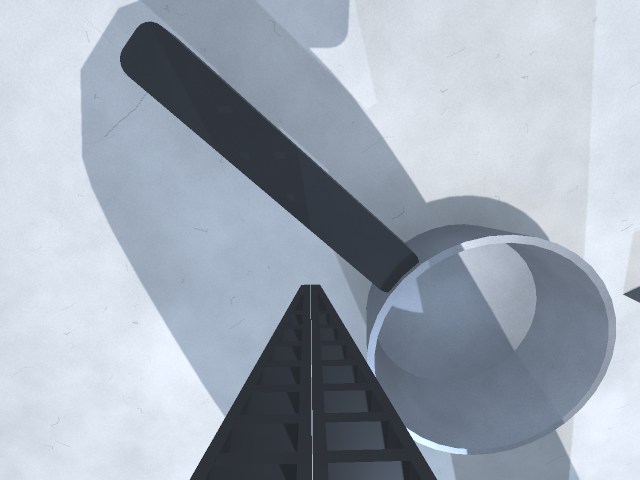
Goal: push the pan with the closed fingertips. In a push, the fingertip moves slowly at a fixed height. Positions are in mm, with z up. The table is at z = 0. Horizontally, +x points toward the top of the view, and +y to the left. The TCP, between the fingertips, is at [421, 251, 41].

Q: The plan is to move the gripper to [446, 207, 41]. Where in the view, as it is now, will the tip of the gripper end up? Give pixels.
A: [411, 238]

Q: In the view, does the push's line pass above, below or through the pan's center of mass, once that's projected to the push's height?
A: Above it

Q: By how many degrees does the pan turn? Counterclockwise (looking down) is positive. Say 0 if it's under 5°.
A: -23

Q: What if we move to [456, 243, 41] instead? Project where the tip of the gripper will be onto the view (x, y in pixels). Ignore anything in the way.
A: [328, 216]

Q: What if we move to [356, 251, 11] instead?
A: [311, 373]
